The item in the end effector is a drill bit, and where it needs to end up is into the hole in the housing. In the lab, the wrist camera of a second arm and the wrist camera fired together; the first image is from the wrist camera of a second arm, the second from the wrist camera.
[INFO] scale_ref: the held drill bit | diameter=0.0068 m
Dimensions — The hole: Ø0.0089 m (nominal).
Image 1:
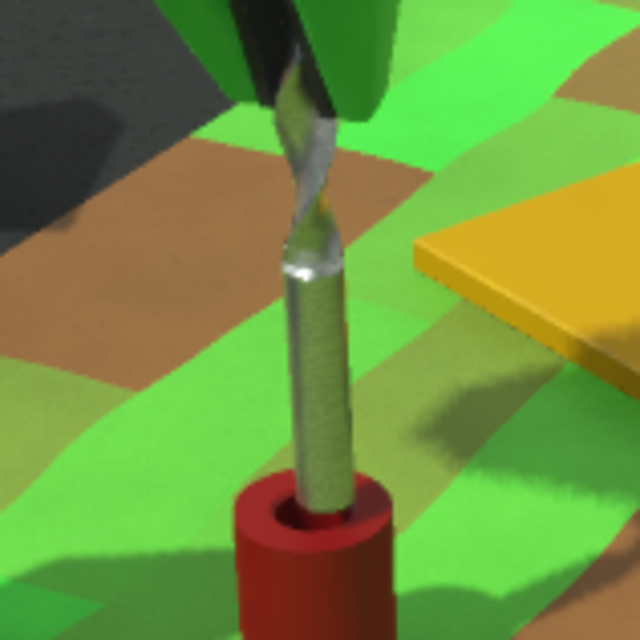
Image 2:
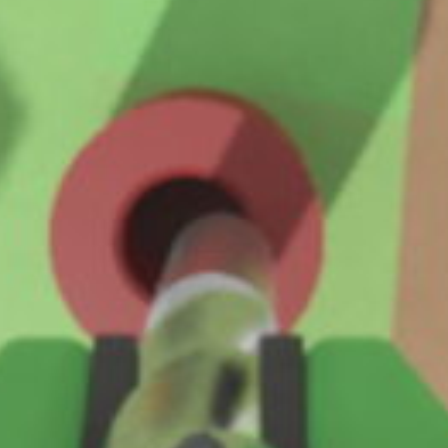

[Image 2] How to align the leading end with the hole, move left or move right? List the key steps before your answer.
Leading end at (221, 264), hole at (186, 241)
Gap along the axis ≈ 2.3 mm
Pushed straight in, it lands at (222, 260)
Its miss has a component of 35.8 px right
Scale that way ≈ 14.88 px/mm
Offset = 35.8 / 14.88 = 2.4 mm
Final answer: left

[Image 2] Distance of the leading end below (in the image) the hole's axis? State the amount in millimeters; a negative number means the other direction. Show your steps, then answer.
Leading end at (221, 264), hole at (186, 241)
Gap along the axis ≈ 2.3 mm
Pushed straight in, it lands at (222, 260)
Its miss has a component of 19.3 px down in the image
Scale that way ≈ 14.92 px/mm
Offset = 19.3 / 14.92 = 1.3 mm
Final answer: 1.3
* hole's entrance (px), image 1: (313, 508)
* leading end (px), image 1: (326, 501)
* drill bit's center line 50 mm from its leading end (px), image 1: (304, 101)
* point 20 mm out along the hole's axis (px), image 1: (305, 357)
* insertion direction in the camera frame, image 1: [-0.03, 0.85, 0.52]
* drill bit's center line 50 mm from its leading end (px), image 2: (201, 412)
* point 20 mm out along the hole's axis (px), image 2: (175, 277)
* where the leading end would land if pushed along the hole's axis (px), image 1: (326, 517)
